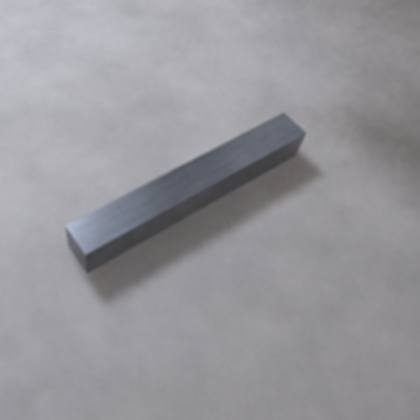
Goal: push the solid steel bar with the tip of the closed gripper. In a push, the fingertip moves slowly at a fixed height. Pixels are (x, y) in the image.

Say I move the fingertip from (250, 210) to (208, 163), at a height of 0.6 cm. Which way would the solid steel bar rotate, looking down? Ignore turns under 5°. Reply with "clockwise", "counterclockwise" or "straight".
counterclockwise
